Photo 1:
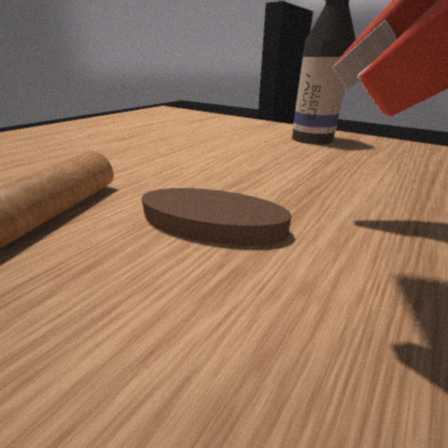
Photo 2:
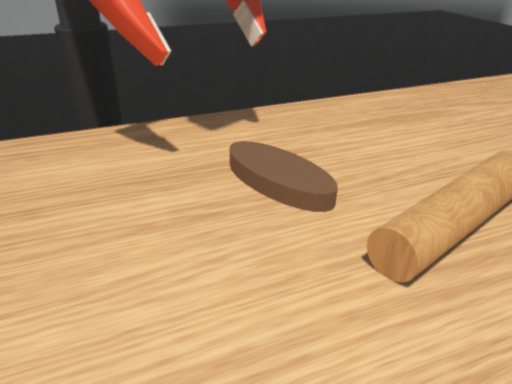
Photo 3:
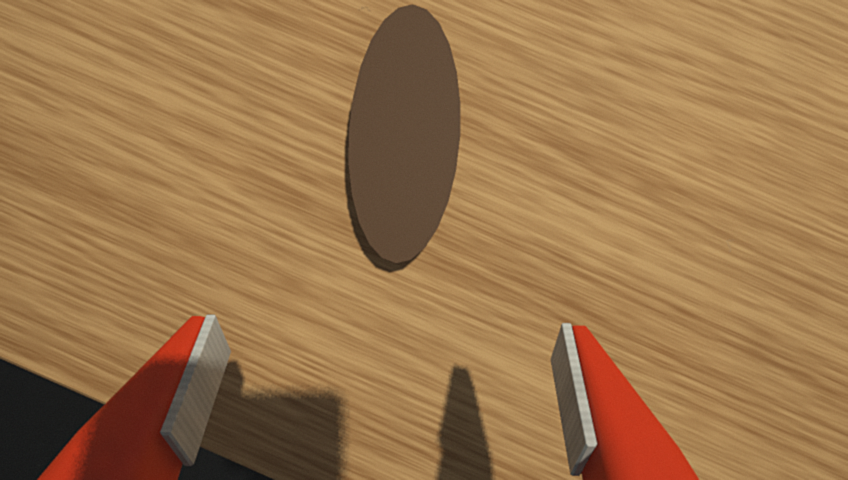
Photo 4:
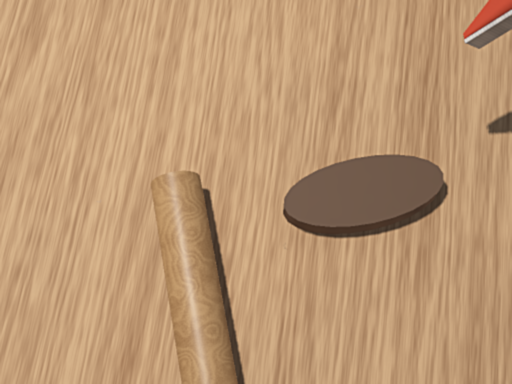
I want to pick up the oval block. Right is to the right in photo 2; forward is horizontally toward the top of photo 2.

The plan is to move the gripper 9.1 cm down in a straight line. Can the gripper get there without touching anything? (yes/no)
no
